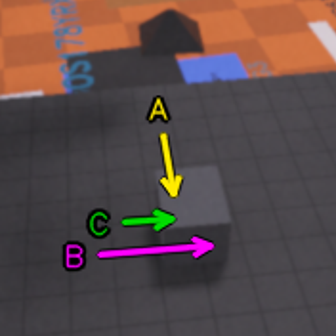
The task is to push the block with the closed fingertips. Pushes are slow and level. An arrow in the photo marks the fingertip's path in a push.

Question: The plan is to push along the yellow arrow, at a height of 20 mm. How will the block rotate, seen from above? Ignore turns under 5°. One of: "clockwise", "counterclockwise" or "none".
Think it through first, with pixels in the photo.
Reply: The push goes from (163, 135) to (173, 194).
In the photo, it goes mostly down.
The center of mass is at (191, 215). Projected to the push's height, it's at (191, 204).
The push's line passes left of the center of mass.
Pushing down, left of the center of mass, turns it counterclockwise.
Answer: counterclockwise
